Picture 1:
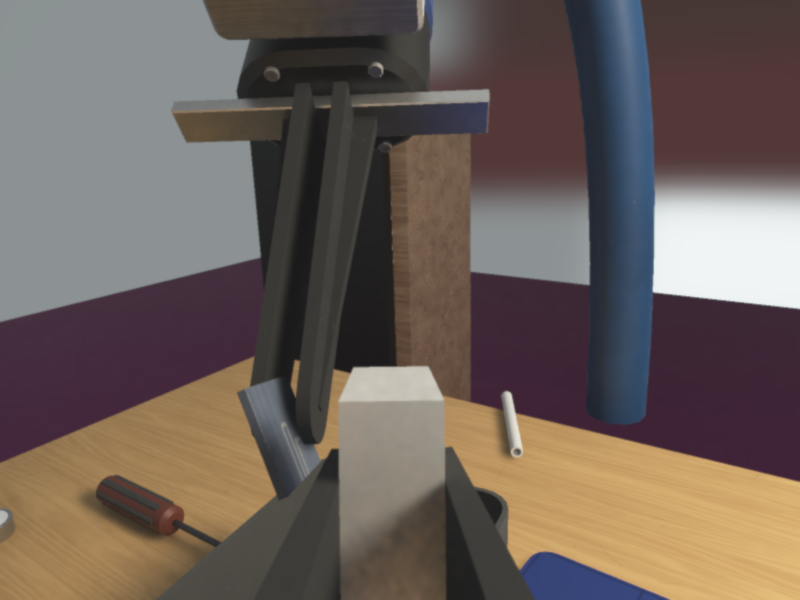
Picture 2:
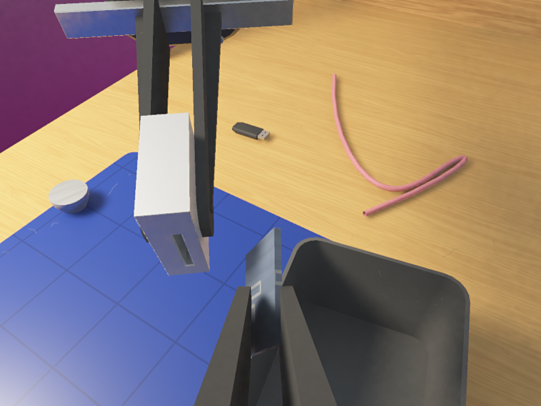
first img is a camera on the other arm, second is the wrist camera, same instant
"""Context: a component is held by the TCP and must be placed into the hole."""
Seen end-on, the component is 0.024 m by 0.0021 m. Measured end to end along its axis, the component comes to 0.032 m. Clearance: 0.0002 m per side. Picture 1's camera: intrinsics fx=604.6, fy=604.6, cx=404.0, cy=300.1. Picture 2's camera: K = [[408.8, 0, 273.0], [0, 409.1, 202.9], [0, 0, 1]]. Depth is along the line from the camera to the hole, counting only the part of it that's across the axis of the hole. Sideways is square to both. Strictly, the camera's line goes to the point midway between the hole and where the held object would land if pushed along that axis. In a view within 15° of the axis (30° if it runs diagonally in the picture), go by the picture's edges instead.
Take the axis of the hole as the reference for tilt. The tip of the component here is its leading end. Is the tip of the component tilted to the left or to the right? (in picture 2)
The tip is tilted to the right.
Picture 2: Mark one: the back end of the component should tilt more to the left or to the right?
right
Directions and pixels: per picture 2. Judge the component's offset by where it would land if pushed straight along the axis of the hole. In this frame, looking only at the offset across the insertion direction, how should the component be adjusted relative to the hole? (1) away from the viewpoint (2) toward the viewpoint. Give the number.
1
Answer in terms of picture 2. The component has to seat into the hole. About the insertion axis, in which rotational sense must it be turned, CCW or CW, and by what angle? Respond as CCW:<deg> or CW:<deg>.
CCW:22
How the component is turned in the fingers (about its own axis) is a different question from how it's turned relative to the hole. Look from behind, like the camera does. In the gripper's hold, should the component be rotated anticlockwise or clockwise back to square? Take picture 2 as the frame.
It should be rotated anticlockwise by 22 degrees.
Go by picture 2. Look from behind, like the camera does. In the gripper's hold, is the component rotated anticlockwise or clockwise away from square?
It's rotated clockwise by 22 degrees.
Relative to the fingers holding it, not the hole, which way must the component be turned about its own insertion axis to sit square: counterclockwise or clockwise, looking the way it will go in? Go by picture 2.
Counterclockwise
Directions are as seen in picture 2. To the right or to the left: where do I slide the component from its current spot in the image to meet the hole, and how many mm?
To the left, 24.8 mm
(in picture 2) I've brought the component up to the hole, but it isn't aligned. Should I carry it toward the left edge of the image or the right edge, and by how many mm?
The left edge, 24.8 mm
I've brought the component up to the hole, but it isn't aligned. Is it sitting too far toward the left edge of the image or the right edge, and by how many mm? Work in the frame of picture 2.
The right edge, 24.8 mm
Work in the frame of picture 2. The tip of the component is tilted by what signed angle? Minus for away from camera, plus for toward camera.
+4°
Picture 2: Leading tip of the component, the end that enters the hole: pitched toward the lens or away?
Toward the lens
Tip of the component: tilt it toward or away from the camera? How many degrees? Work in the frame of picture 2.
Away, 4°
